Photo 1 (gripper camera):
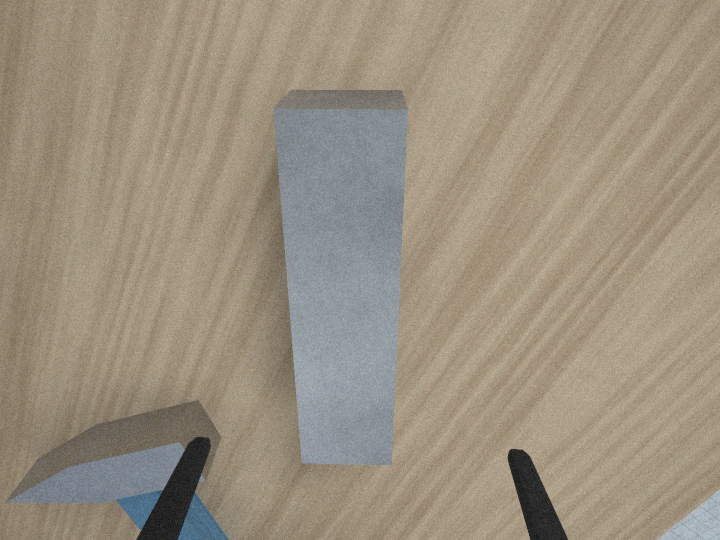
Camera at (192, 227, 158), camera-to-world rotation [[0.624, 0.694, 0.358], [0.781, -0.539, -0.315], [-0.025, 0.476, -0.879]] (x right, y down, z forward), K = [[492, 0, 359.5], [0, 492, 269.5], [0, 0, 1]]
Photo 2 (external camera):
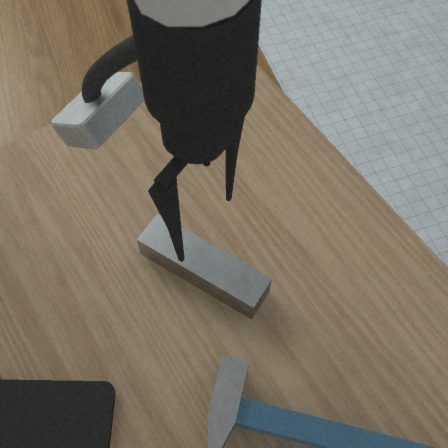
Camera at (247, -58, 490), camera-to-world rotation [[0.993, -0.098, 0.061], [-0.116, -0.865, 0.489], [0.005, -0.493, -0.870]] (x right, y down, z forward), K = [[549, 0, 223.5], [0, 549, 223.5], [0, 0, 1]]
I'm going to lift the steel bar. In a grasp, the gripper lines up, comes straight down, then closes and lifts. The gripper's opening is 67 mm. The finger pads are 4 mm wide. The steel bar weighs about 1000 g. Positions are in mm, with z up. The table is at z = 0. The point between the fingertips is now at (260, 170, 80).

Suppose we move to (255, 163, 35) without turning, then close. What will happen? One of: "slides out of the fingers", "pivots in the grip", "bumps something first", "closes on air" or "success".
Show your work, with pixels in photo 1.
Open fingertips: (226, 329) and (445, 337)
Their height above the table: 35 mm
Way in: clear.
Between the pads: nothing. They close 4 mm short of it.
Answer: closes on air

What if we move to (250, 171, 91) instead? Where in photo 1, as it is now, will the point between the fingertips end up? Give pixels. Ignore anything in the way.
(331, 462)

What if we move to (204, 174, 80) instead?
(183, 264)
